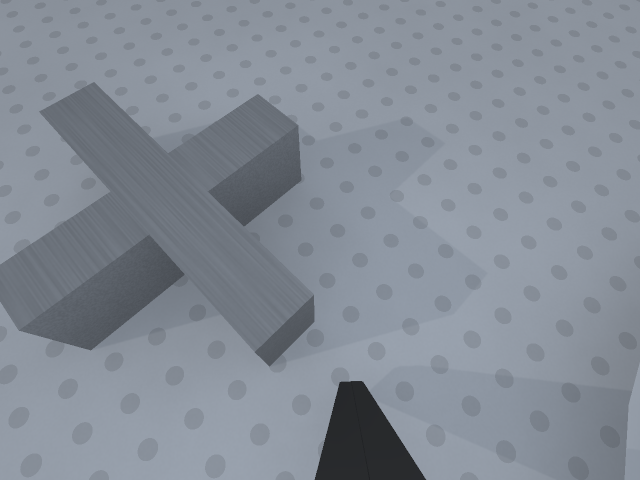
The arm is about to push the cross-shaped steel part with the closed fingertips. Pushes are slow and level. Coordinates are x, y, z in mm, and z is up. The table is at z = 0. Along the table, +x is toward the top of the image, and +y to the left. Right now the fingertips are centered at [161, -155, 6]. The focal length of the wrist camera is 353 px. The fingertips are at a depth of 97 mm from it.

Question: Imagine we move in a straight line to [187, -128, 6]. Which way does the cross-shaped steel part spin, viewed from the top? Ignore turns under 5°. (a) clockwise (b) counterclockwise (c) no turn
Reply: c
